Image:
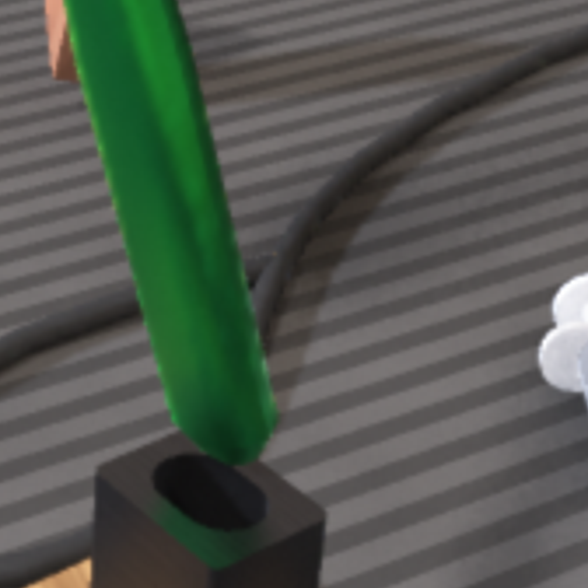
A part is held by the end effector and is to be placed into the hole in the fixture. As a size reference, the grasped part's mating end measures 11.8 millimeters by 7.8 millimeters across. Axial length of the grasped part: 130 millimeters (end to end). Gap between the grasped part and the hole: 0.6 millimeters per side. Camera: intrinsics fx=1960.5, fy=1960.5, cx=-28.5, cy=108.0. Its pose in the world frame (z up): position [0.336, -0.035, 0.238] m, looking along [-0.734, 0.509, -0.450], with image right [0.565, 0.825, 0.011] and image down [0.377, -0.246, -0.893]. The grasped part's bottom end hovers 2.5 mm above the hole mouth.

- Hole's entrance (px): [209, 491]
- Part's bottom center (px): [231, 445]
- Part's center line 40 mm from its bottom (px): [147, 111]
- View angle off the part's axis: 49.9°
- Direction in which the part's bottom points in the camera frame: [0.25, 0.84, 0.48]
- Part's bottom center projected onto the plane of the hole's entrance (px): [229, 465]

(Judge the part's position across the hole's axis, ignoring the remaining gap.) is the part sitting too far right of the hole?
yes

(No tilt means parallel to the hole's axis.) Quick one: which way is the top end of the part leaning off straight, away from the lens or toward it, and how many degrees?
Toward the lens, 5.7°

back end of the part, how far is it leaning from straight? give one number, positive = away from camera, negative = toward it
-5.7°

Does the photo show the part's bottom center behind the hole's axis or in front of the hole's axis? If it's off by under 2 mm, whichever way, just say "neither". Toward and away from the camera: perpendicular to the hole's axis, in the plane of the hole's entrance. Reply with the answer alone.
Behind

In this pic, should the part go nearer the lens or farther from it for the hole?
Nearer

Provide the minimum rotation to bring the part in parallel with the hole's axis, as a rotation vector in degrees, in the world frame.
[-14, 6, 0]

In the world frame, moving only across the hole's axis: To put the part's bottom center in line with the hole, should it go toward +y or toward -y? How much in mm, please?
-y, 4.4 mm

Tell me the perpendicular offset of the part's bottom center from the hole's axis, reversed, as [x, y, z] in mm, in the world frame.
[2.1, -4.4, 0.0]

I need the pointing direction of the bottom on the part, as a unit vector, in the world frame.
[0.11, 0.25, -0.96]

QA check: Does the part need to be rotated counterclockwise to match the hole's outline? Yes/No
No

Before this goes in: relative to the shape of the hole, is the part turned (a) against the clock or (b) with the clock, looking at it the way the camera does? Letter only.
a

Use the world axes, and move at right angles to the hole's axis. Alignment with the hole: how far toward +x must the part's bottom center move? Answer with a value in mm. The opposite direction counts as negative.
+2.1
